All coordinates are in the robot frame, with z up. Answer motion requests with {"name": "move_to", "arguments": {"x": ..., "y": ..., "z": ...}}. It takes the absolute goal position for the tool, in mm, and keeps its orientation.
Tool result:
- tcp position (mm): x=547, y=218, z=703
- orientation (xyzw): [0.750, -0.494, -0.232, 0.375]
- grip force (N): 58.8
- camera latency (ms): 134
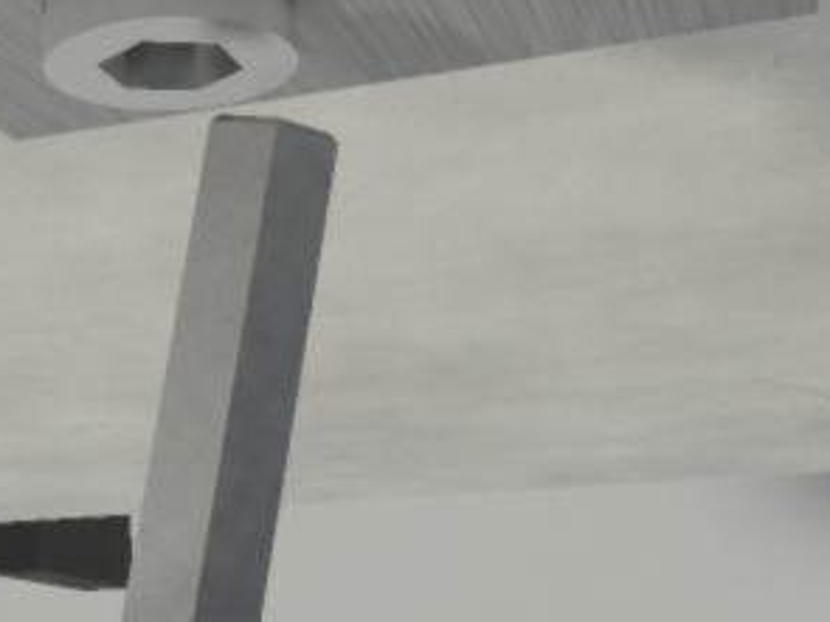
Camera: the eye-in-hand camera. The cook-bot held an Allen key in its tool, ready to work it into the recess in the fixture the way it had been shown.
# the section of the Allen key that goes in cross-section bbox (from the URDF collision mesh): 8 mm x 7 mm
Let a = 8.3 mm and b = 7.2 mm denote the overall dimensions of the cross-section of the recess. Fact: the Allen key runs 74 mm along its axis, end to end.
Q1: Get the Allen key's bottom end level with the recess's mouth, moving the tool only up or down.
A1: {"name": "move_to", "arguments": {"x": 547, "y": 218, "z": 699}}
